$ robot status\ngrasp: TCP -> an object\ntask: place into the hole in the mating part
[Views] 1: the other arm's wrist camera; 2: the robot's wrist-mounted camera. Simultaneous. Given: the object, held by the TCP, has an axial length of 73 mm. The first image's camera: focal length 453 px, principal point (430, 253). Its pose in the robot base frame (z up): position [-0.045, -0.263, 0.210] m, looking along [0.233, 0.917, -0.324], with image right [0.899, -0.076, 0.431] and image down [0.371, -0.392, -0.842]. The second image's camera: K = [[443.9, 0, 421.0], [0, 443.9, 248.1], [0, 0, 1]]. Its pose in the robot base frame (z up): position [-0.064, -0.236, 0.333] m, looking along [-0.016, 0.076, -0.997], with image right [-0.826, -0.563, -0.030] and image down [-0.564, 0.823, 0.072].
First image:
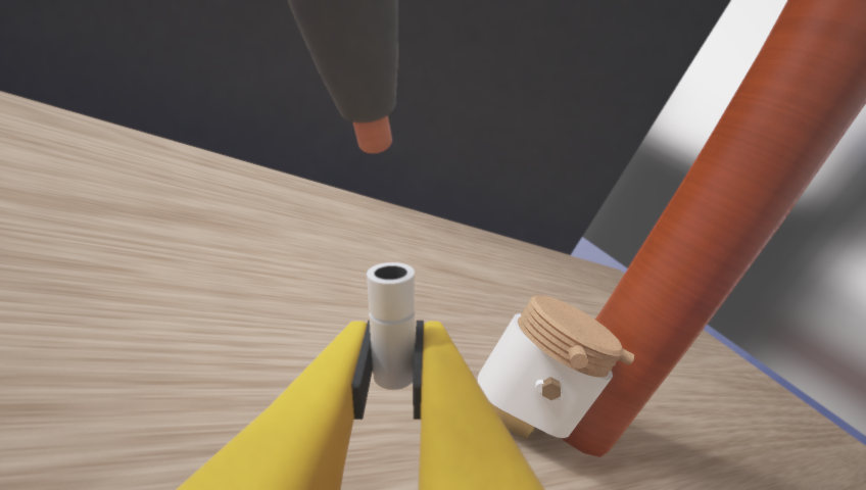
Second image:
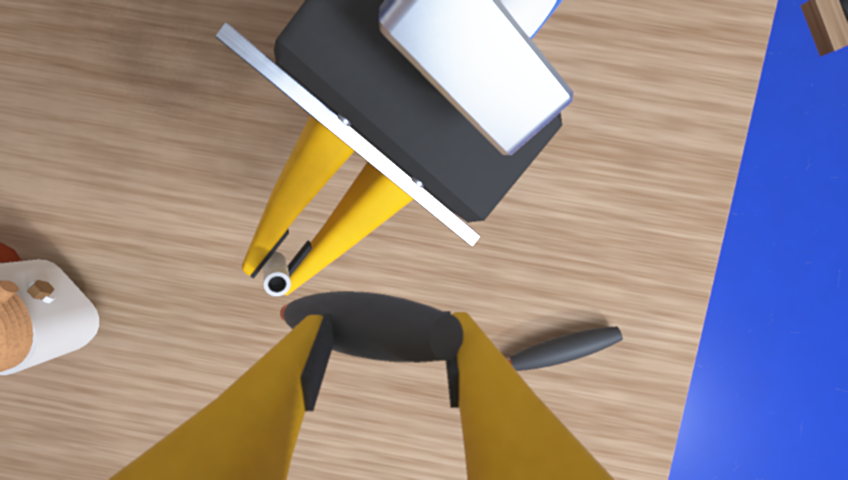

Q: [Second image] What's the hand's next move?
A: Tilt the object's rear end 22° left and 18° away from the camera, pivoting on its tip. Shift the object 2.2 mm left. Then guide it straight in.
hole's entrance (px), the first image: (390, 272)
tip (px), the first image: (375, 143)
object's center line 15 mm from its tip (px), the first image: (357, 57)
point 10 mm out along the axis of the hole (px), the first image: (388, 223)
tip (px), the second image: (288, 312)
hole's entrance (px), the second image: (277, 284)
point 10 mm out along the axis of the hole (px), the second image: (278, 295)
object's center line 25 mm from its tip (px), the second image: (325, 318)
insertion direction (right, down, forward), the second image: [-0.34, -0.30, 0.89]
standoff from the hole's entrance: 25.0 mm
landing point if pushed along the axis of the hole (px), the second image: (283, 283)
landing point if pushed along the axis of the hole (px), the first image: (381, 276)
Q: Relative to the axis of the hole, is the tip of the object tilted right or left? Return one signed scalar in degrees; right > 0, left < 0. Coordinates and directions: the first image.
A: 8
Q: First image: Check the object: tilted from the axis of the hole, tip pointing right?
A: yes
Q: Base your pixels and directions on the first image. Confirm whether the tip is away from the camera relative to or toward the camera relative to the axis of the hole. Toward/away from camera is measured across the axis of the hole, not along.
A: toward
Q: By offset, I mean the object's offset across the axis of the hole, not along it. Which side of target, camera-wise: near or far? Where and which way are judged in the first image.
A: Near.
